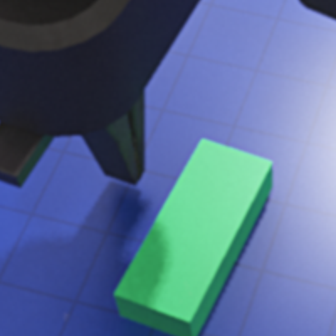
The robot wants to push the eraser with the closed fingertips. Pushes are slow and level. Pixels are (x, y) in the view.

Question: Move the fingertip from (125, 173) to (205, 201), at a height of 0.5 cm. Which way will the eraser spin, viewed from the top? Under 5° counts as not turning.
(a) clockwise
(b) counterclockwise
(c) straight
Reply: a
